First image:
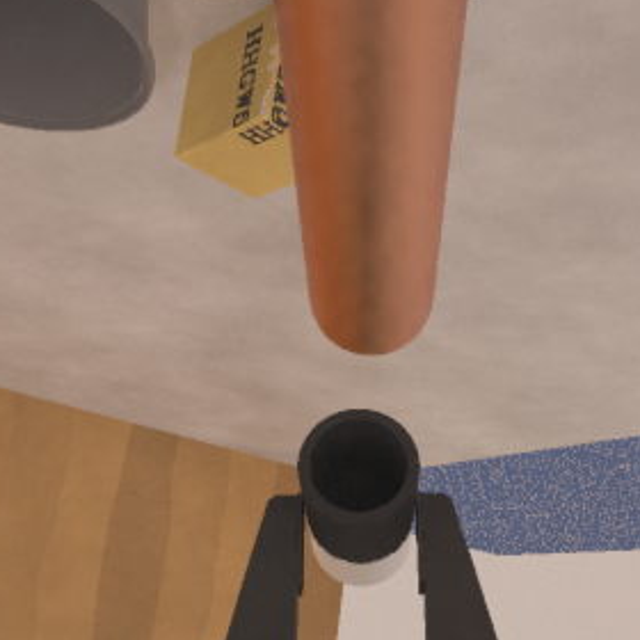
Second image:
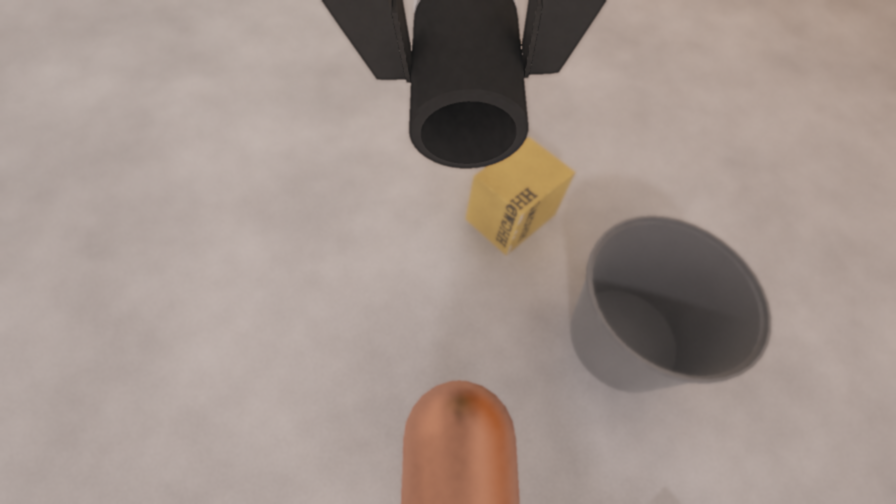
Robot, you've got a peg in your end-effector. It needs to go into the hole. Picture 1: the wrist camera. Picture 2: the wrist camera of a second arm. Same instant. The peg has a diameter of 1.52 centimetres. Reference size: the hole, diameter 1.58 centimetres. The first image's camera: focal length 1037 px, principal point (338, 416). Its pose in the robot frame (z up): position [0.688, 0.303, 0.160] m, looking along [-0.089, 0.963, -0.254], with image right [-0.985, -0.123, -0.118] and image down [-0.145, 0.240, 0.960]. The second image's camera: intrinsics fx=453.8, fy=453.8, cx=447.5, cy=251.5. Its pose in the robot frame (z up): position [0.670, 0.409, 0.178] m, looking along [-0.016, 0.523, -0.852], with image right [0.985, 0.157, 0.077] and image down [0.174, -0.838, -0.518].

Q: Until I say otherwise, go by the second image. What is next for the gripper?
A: Move the peg 2.2 mm to the right and 6.0 mm toward the viewer. Then push it straight in.
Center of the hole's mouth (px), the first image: (358, 464)
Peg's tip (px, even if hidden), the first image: (371, 321)
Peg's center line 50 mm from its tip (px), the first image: (370, 48)
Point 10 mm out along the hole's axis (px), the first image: (357, 443)
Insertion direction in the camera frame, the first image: [0.03, 0.37, 0.93]
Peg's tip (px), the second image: (458, 381)
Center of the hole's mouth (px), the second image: (468, 135)
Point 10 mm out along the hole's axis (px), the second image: (469, 187)
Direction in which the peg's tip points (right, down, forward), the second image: [0.00, -0.91, 0.42]
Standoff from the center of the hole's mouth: 38.6 mm
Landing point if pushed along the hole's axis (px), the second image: (456, 157)
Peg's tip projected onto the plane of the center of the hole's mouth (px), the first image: (371, 429)
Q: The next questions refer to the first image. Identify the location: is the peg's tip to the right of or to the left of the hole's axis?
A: Right
